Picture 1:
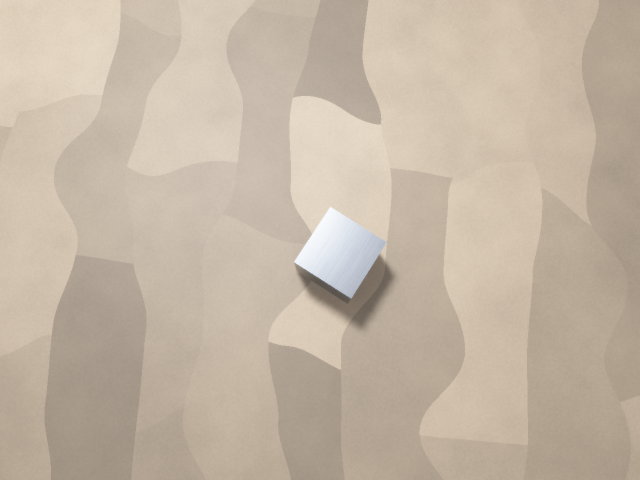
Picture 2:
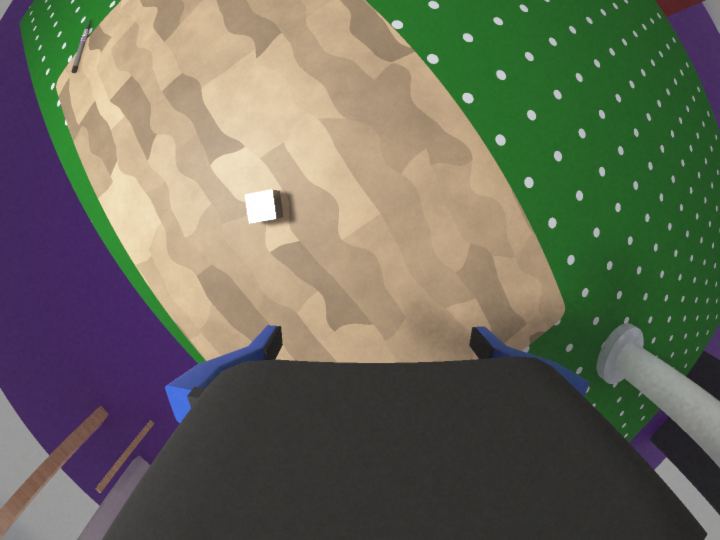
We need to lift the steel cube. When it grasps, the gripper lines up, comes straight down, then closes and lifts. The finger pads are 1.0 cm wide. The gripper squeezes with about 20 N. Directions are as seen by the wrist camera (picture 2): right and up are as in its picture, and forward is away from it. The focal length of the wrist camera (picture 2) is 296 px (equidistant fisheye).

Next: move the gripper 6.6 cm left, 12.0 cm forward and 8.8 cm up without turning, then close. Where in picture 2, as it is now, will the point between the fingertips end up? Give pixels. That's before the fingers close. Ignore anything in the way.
[294, 205]

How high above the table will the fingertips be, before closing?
0.6 cm

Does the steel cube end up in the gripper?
Yes
